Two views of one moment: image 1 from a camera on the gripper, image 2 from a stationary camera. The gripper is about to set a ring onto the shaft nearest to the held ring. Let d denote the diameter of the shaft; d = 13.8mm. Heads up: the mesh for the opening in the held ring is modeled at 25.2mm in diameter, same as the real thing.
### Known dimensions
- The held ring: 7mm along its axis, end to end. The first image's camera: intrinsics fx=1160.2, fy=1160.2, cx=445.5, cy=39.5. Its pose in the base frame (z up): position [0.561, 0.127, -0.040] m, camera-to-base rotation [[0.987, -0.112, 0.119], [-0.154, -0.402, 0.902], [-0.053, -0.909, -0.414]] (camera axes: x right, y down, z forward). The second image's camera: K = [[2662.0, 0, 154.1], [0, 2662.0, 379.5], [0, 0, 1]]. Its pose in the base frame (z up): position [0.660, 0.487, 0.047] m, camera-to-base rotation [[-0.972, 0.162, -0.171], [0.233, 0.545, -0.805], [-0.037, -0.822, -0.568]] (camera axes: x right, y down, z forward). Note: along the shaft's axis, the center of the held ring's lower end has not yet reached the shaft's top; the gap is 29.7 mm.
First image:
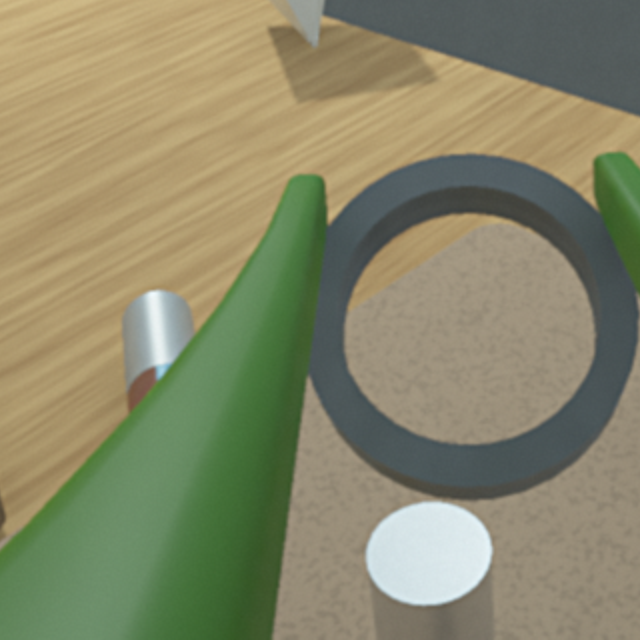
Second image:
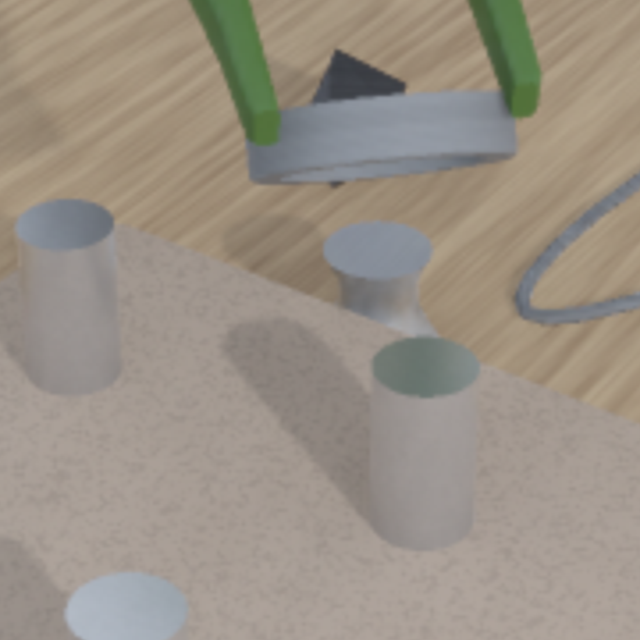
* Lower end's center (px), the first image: (469, 330)
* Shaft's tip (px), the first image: (428, 551)
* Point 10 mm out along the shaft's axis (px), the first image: (423, 483)
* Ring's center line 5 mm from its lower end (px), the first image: (468, 315)
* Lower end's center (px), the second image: (383, 169)
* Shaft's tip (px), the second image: (425, 366)
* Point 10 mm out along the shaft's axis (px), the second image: (427, 300)
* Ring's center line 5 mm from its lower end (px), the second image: (379, 128)
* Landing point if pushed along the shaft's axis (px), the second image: (380, 372)
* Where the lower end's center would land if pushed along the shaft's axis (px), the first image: (481, 545)

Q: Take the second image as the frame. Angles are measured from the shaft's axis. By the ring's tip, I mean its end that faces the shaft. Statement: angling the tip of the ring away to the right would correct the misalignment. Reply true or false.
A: false

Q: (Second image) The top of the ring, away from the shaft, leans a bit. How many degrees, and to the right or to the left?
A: 6° to the left

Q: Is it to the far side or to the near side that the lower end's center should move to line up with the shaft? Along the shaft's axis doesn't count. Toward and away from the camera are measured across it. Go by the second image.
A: Far side

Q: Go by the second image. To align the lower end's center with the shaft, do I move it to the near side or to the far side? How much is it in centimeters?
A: 0.15 cm to the far side

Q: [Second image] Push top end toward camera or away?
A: toward

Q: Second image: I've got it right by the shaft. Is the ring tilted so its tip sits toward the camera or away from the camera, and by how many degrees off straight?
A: Tip toward the camera, 34°

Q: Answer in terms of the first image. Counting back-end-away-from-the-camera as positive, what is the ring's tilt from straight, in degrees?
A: -34 degrees

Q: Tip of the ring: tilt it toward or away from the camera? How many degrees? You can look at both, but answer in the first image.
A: Toward, 34°
